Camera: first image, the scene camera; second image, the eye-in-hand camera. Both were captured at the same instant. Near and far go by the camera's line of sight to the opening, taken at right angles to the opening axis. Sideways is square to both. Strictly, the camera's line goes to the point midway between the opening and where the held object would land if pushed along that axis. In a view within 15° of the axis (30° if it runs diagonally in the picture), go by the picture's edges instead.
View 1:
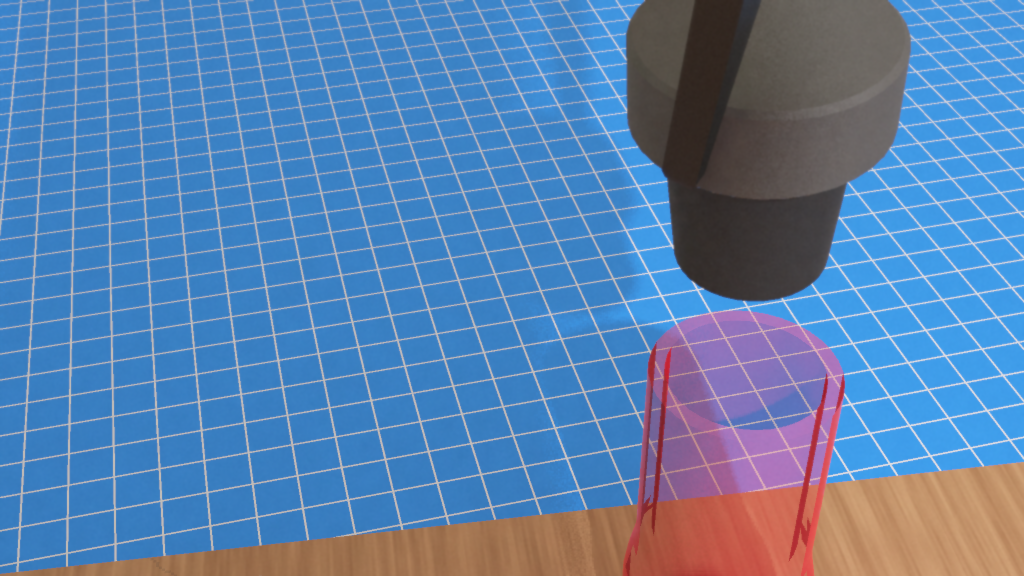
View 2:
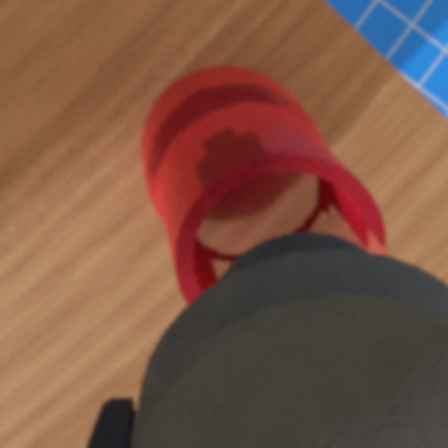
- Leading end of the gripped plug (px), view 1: (750,247)
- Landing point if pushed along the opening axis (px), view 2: (268,248)
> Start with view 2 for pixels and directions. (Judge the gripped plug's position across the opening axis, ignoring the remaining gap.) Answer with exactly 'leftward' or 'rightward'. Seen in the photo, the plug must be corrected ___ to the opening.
rightward
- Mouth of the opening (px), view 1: (745,372)
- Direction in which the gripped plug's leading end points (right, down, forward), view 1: [0.07, 0.72, 0.69]
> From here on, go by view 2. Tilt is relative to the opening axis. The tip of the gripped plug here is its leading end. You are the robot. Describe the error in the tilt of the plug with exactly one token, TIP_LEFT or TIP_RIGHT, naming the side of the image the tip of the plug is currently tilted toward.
TIP_RIGHT
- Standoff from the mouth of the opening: 31.0 mm
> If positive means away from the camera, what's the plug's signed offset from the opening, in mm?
-2.2 mm
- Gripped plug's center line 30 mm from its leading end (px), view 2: (320,409)
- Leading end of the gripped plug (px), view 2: (302,315)
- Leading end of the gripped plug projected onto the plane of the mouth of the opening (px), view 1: (733,377)
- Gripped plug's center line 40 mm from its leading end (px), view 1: (764,58)
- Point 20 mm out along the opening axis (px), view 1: (756,291)
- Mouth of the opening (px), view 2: (282,254)
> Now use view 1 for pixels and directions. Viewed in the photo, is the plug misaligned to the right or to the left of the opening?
Left
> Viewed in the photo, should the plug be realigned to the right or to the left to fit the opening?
Right
